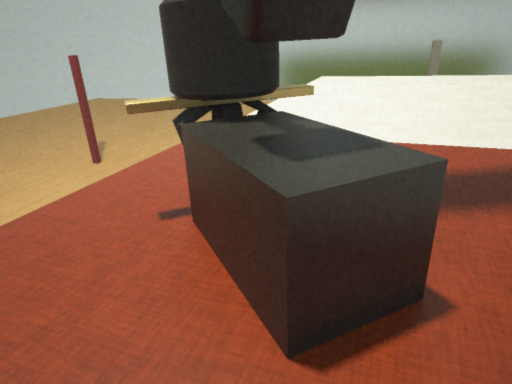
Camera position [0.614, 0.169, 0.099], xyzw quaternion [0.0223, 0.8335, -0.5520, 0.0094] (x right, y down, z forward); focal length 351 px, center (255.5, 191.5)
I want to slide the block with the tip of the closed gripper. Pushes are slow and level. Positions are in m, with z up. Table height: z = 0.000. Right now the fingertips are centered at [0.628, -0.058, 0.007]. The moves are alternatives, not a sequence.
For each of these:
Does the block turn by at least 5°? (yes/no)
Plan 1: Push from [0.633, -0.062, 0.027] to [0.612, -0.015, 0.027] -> no
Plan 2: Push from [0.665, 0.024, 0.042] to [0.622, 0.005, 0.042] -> yes
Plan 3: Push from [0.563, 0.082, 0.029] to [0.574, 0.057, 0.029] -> no
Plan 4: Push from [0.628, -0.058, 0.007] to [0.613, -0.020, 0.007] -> no
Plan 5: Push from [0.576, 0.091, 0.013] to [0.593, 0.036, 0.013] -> no
